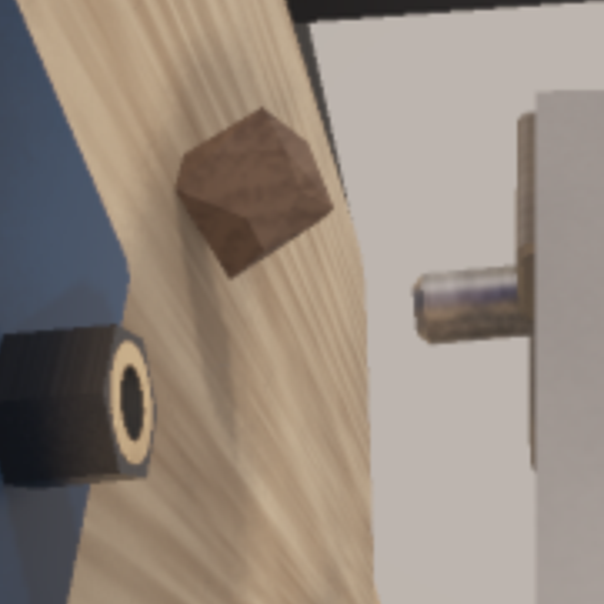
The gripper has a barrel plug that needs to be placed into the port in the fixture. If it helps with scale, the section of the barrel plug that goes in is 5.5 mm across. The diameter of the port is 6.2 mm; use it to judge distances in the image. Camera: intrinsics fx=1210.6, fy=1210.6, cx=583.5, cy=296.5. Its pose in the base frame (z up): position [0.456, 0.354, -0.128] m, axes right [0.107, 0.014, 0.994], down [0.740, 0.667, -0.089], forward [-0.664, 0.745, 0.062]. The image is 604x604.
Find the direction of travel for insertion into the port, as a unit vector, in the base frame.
[0.00, 0.00, -1.00]

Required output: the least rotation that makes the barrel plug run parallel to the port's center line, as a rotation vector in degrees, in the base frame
[1, 0, 0]

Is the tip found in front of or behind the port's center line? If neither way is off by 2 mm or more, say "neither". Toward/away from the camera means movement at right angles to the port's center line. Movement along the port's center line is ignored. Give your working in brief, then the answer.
Tip at [415, 310], port at [132, 402]
Gap along the axis ≈ 23.2 mm
Pushed straight in, it lands at [103, 338]
Its miss has a component of 22.9 px toward the viewer
Scale that way ≈ 4.24 px/mm
Offset = 22.9 / 4.24 = 5.4 mm
Final answer: in front

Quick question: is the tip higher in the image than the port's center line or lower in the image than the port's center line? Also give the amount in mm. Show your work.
Tip at [415, 310], port at [132, 402]
Gap along the axis ≈ 23.2 mm
Pushed straight in, it lands at [103, 338]
Its miss has a component of 67.1 px toward the top of the picture
Scale that way ≈ 13.02 px/mm
Offset = 67.1 / 13.02 = 5.2 mm
Final answer: higher, 5.2 mm

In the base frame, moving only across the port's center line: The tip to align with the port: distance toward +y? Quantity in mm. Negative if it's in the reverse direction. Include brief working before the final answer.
Move toward the bottom of the picture ≈ 5.2 mm, along [0.76, 0.65, 0.00]
Move away from the viewer ≈ 5.4 mm, along [-0.65, 0.76, 0.00]
y: 5.2 × 0.65 + 5.4 × 0.76 = 7.5 mm
Final answer: 7.5

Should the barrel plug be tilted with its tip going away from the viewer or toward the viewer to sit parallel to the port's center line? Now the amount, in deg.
away, 1 degree

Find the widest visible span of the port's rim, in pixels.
78 px

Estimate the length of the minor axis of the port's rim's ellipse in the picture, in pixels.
25 px

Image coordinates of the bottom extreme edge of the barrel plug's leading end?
[417, 335]

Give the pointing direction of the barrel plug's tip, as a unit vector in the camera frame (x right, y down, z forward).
[-0.99, 0.09, -0.07]

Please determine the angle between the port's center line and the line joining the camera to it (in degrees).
73 degrees

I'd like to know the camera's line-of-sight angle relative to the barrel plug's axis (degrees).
86 degrees

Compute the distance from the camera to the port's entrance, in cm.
10.2 cm

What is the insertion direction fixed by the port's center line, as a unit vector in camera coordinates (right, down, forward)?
[-0.99, 0.09, -0.06]

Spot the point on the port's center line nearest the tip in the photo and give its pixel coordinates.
[426, 375]

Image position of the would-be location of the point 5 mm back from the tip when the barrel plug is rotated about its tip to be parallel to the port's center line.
[481, 304]
